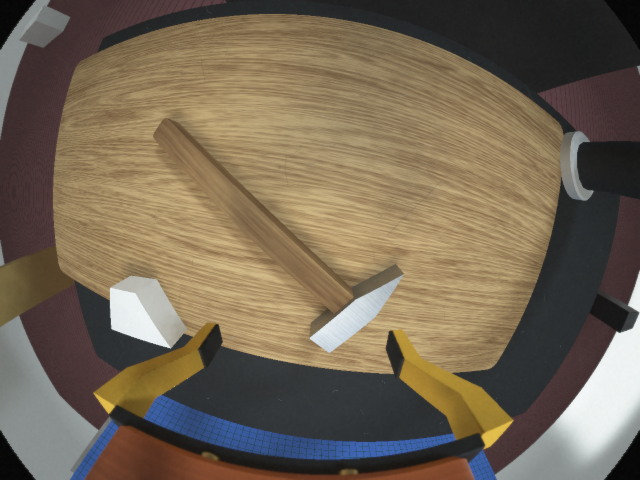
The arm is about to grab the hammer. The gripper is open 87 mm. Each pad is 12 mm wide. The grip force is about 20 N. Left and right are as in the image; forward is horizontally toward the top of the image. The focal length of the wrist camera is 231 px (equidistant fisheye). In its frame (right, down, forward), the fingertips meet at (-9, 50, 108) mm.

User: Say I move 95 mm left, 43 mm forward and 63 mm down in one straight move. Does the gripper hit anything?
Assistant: No

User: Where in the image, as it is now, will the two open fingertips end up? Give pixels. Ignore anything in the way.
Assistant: (150, 232) and (238, 232)

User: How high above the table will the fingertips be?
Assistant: 26 mm

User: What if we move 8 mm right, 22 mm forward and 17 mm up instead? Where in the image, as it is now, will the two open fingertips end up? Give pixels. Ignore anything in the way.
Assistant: (214, 315) and (421, 320)

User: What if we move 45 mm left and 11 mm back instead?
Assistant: (163, 336) and (299, 356)

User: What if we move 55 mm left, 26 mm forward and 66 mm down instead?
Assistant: (189, 251) and (293, 254)

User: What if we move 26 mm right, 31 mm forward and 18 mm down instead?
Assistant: (269, 270) and (428, 271)
